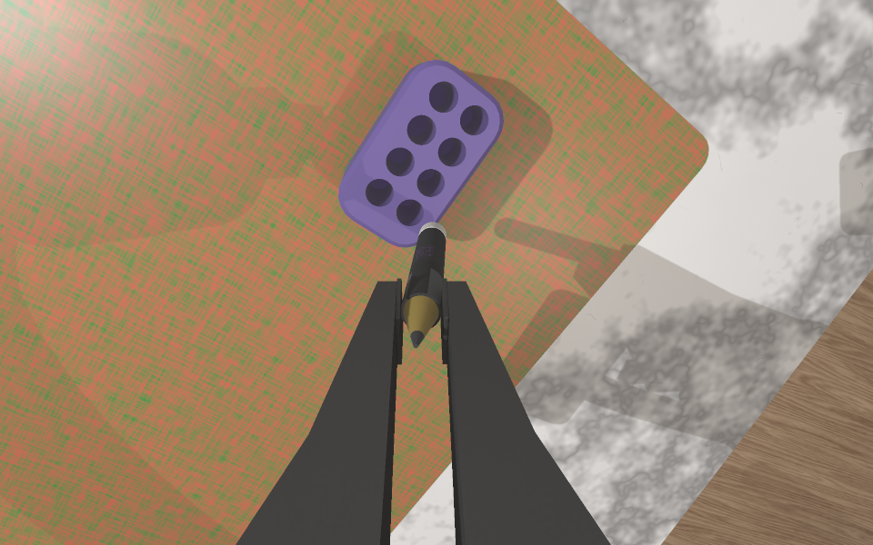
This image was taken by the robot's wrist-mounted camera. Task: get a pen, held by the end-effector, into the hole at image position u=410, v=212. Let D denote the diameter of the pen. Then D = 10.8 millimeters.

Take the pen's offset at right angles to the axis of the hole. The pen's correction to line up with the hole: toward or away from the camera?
Toward
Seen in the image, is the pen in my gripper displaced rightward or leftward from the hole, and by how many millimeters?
Rightward, 6 mm
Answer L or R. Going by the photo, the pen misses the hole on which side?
R
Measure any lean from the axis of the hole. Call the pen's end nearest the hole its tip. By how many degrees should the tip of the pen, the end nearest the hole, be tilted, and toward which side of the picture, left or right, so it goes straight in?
8° to the left
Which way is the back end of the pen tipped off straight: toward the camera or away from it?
The back end is tipped toward the camera.
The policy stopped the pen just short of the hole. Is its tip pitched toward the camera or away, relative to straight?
Its tip is pitched away from the camera.
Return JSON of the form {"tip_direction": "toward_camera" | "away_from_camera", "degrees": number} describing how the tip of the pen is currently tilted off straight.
{"tip_direction": "away_from_camera", "degrees": 3}
